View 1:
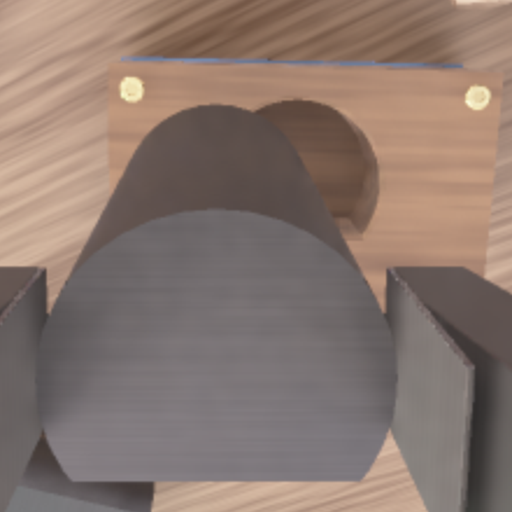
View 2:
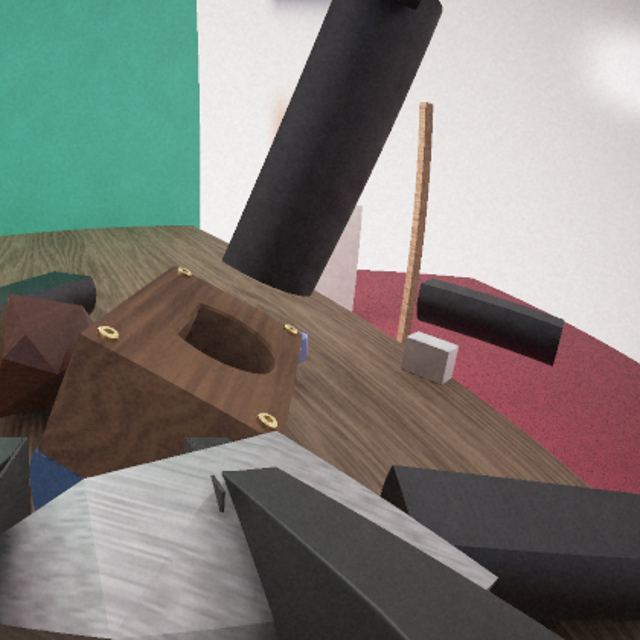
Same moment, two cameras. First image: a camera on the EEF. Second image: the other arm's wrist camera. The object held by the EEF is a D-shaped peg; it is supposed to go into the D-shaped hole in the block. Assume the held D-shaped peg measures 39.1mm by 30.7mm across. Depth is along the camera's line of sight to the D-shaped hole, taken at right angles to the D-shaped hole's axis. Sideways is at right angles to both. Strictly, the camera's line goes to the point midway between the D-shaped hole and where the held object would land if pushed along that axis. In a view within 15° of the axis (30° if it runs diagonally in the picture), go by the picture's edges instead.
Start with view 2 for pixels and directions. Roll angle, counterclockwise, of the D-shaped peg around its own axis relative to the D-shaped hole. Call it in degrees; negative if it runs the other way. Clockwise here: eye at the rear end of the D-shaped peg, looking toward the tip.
1
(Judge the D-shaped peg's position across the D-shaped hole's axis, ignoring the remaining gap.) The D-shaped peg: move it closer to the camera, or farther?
Closer
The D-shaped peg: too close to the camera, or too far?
Too far
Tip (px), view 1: [215, 198]
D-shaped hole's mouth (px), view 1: [295, 186]
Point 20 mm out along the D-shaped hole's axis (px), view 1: [303, 200]
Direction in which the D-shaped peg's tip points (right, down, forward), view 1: [0.00, -0.29, 0.96]
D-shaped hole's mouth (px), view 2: [222, 334]
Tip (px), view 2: [259, 266]
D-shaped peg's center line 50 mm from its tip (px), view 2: [320, 131]
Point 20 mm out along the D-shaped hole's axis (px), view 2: [250, 280]
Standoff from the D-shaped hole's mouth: 21.2 mm
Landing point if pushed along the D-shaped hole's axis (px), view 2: [232, 318]
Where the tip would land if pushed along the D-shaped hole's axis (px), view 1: [215, 184]
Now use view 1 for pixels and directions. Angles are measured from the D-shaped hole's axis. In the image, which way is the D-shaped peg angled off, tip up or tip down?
Tip up
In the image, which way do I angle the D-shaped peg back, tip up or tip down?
Tip down
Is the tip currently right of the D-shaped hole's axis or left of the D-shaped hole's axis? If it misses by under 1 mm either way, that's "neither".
Left
